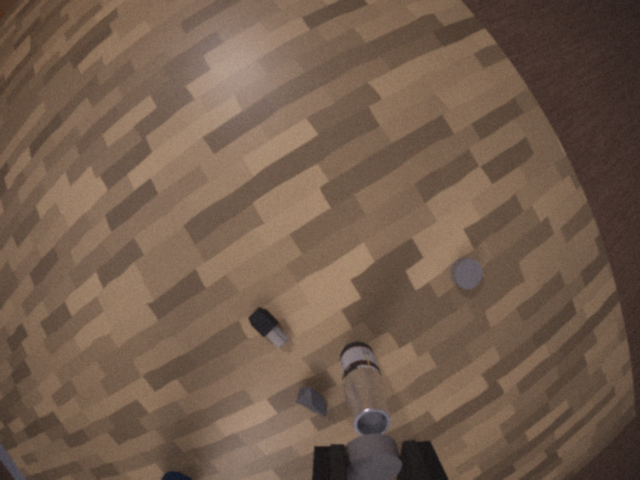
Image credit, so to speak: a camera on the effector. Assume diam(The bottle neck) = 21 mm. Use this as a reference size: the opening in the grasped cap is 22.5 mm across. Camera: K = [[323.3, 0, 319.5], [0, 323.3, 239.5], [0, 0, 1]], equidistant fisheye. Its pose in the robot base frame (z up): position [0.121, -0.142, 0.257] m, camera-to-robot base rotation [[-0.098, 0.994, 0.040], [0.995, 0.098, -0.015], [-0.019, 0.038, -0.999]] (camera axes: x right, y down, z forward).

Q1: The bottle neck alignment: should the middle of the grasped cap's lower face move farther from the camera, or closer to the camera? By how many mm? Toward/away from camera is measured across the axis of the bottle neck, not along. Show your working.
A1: Leading end at [369, 450], bottle neck at [372, 424]
Gap along the axis ≈ 32.8 mm
Pushed straight on, it lands at [362, 413]
Its miss has a component of 12.5 px closer to the camera
Scale that way ≈ 1.43 px/mm
Offset = 12.5 / 1.43 = 8.7 mm
Answer: 8.7 mm farther

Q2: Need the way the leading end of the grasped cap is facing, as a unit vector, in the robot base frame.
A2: [-0.22, -0.07, -0.97]

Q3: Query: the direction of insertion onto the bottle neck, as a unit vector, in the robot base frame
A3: [0.00, 0.00, -1.00]

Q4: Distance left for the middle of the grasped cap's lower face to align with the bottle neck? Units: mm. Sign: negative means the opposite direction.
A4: -4.1

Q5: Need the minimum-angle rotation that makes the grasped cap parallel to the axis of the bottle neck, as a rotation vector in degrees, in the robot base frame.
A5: [4, -12, 0]

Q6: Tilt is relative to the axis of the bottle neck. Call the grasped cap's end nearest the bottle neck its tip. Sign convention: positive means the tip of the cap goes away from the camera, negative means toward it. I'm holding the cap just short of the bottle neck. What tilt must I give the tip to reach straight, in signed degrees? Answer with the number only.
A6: 13

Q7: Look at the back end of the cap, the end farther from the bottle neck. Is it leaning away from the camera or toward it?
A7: Away

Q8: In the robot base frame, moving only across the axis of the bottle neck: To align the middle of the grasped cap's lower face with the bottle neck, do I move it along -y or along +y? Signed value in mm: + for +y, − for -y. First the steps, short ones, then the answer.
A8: Move right ≈ 4.1 mm, along [-0.31, 0.95, 0.00]
Move farther from the camera ≈ 8.7 mm, along [0.95, 0.31, 0.00]
y: 4.1 × 0.95 + 8.7 × 0.31 = 6.6 mm
Answer: 6.6
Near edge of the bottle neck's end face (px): [369, 409]
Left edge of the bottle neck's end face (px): [354, 427]
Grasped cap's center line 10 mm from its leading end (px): [372, 466]
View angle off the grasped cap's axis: 53°
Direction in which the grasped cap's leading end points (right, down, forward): [-0.03, -0.26, 0.97]
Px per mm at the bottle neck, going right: 1.8
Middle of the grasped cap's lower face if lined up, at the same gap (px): [380, 461]
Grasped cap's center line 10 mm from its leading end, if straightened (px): [372, 463]
